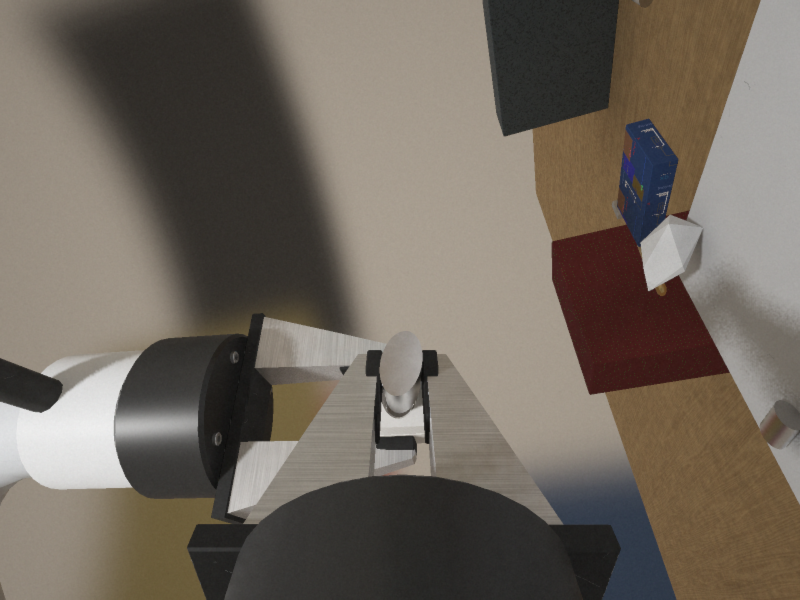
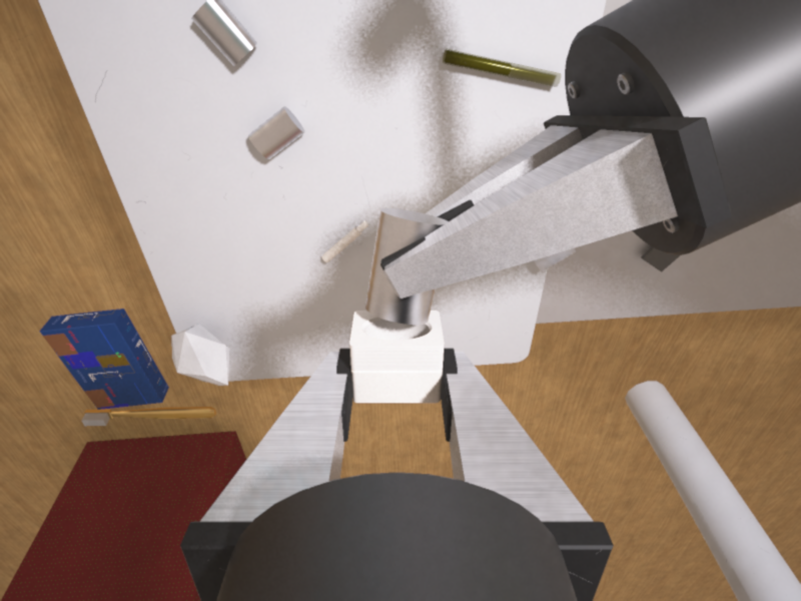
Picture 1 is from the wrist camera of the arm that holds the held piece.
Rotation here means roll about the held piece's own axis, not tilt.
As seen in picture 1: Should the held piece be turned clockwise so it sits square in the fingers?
no
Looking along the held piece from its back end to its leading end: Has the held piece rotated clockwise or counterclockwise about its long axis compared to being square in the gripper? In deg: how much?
clockwise, 12°
